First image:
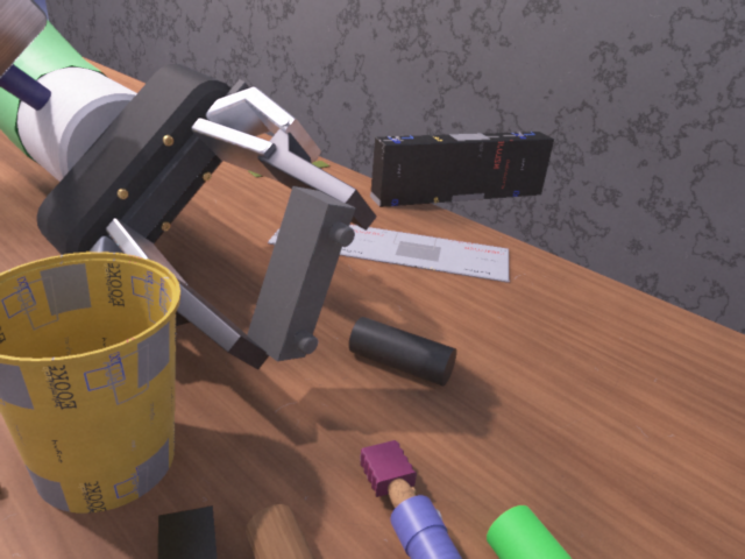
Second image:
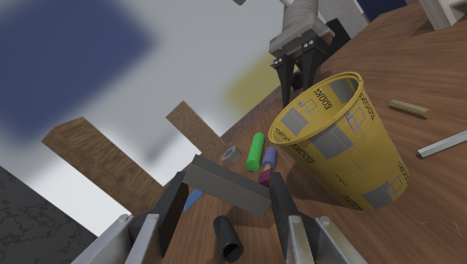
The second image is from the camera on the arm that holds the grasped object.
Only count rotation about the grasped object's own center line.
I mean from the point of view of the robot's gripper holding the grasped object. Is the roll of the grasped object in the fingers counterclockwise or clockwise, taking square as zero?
Clockwise
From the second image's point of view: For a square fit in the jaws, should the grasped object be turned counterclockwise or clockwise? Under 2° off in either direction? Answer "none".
Counterclockwise
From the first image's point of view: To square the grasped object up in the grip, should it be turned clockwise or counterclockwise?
Clockwise
